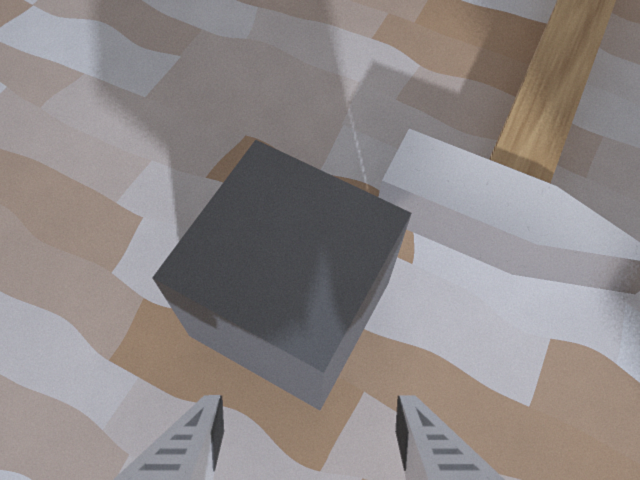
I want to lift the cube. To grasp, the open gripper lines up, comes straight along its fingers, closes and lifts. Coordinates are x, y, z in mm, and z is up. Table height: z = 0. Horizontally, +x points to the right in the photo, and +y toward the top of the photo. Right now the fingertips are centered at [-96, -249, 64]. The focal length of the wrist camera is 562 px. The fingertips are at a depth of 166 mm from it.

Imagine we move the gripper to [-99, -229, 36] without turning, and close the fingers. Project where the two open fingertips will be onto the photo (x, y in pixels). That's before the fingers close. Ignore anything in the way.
[232, 367] and [376, 367]

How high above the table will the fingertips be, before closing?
36 mm

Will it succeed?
No.
